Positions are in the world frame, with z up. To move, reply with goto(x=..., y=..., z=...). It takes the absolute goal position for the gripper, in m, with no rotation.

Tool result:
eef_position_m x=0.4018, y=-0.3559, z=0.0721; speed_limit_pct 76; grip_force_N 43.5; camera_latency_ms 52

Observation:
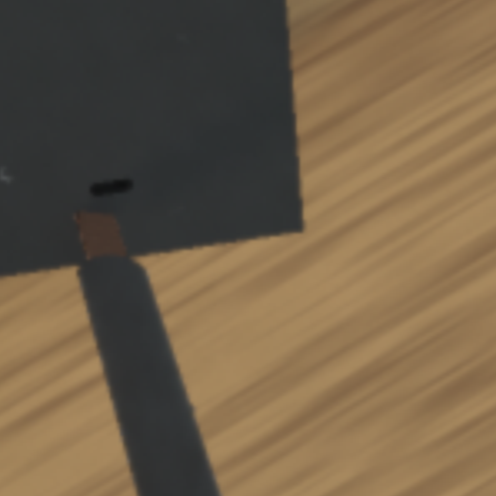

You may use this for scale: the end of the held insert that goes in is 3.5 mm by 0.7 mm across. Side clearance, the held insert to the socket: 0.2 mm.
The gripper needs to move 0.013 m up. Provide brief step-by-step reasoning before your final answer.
Now at x=0.4018, y=-0.3559, z=0.0721
Move by x=0.0000, y=0.0000, z=0.0130
x: 0.4018 + 0.0000 = 0.4018
y: -0.3559 + 0.0000 = -0.3559
z: 0.0721 + 0.0130 = 0.0851
So: goto(x=0.4018, y=-0.3559, z=0.0851)
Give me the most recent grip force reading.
43.5 N
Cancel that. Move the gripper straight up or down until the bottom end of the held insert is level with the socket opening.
goto(x=0.4018, y=-0.3559, z=0.0716)
